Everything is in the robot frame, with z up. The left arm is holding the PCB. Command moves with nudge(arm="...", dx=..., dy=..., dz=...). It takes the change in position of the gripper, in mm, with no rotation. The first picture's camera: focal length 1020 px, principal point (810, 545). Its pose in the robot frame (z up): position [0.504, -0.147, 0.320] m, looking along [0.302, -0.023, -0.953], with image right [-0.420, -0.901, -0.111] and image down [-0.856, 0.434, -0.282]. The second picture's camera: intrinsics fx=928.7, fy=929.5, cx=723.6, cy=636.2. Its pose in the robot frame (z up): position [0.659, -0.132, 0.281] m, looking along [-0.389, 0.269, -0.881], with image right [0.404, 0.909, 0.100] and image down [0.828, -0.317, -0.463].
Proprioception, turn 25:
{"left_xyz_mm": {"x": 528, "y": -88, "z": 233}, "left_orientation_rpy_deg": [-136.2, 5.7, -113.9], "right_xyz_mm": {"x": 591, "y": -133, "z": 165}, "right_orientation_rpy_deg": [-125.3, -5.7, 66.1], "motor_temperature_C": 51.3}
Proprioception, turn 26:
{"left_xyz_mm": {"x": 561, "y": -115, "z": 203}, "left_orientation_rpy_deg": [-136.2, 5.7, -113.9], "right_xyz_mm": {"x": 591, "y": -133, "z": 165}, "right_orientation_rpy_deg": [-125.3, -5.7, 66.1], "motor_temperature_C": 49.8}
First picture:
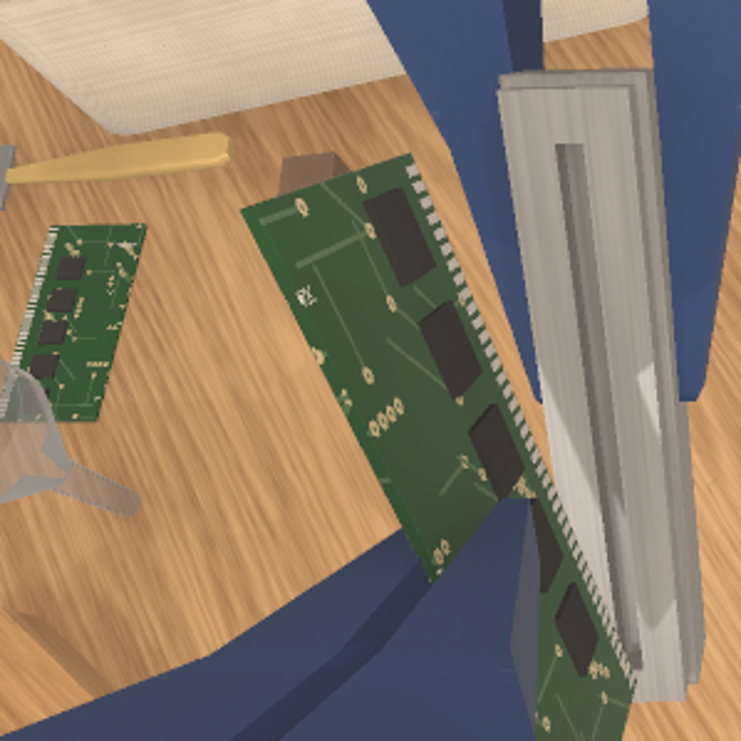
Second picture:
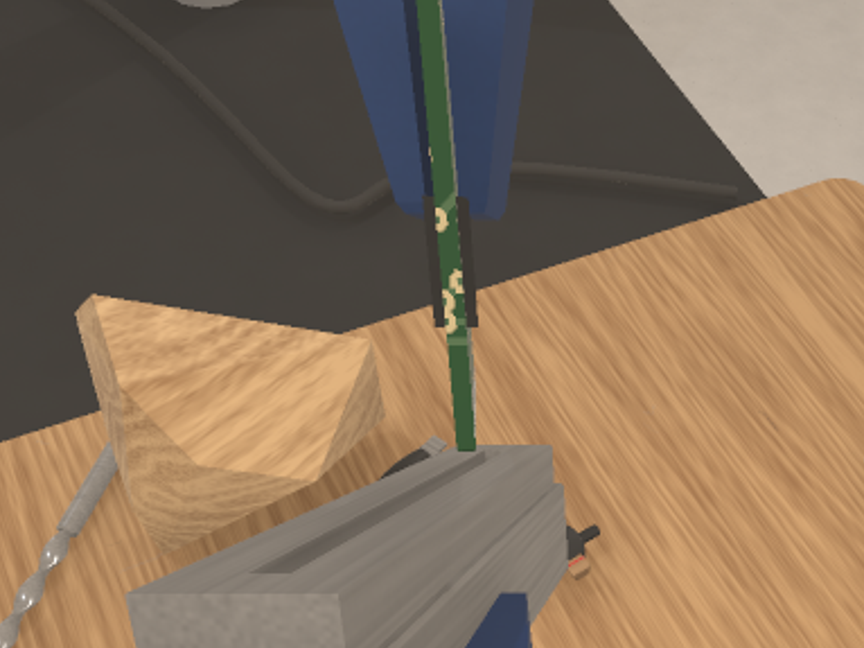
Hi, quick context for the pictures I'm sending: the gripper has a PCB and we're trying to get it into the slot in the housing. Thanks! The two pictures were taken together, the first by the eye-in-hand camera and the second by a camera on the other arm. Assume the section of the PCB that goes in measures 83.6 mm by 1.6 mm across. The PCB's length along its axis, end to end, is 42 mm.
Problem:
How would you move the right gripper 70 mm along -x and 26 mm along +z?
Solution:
nudge(arm="right", dx=-70, dy=0, dz=26)
